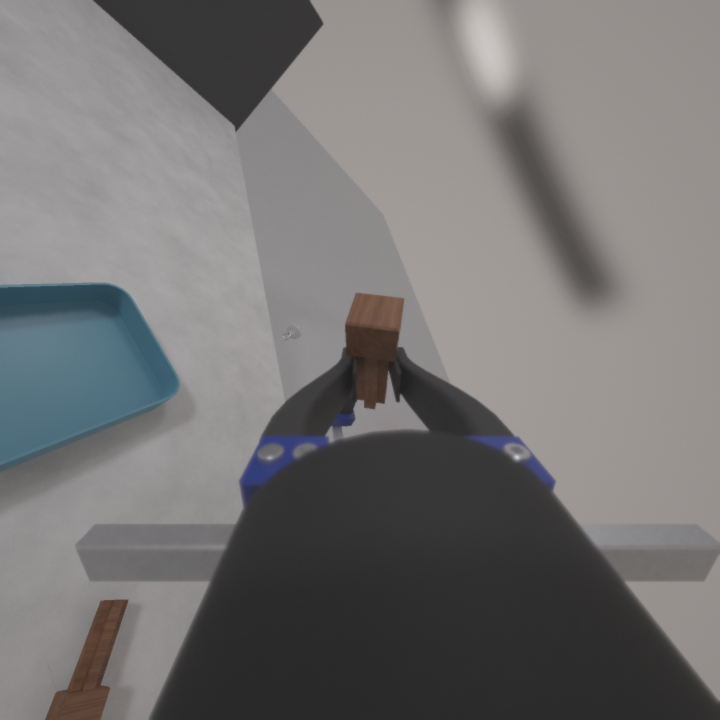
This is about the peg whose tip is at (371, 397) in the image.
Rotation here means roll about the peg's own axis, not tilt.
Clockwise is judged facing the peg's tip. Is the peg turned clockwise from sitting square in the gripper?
no
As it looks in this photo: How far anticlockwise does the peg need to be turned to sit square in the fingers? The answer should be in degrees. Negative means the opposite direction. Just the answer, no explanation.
11
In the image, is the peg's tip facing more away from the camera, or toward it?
away
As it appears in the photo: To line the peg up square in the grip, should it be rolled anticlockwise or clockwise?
anticlockwise
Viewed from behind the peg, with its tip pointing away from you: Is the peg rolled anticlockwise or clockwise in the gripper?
clockwise
